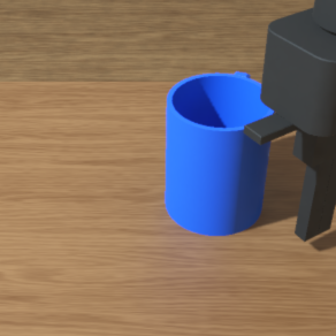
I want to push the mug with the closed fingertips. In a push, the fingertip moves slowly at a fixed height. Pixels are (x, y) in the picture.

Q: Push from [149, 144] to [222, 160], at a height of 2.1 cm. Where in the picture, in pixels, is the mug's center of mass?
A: [218, 156]

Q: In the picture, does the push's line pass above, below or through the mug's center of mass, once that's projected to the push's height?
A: Above it

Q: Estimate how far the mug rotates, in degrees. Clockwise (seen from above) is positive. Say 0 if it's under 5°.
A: 19
